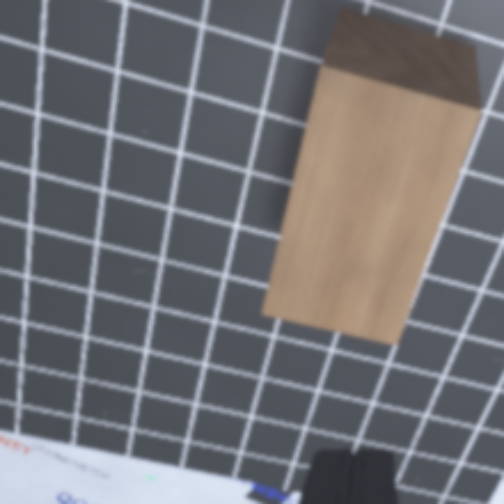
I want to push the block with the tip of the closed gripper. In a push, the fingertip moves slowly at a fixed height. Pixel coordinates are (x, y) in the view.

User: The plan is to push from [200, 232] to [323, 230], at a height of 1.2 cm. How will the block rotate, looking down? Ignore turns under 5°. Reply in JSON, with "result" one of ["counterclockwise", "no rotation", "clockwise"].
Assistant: {"result": "counterclockwise"}
